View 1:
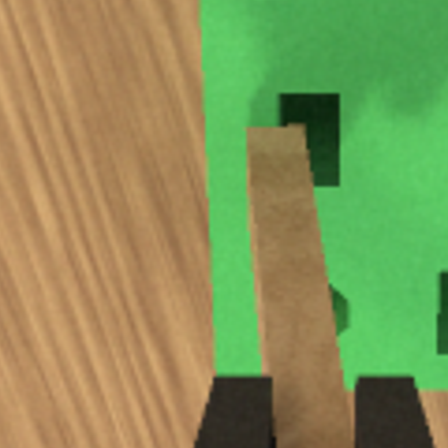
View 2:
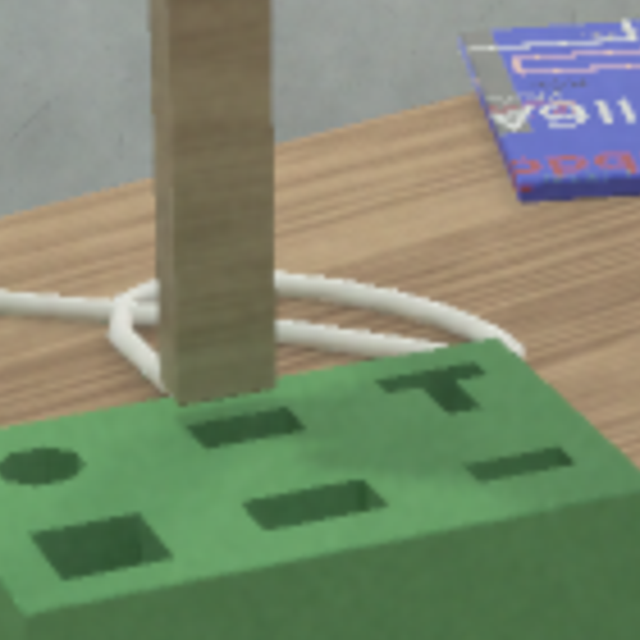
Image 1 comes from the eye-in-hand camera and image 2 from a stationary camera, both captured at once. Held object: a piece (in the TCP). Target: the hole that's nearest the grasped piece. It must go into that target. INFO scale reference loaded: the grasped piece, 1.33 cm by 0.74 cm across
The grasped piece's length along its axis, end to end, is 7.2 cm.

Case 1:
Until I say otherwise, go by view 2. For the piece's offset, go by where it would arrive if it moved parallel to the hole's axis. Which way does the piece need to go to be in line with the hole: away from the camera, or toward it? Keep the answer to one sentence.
It needs to go toward the camera.

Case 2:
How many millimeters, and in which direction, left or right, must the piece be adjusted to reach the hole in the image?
3 mm, right

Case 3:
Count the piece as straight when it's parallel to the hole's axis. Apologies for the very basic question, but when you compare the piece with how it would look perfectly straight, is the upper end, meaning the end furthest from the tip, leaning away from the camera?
No
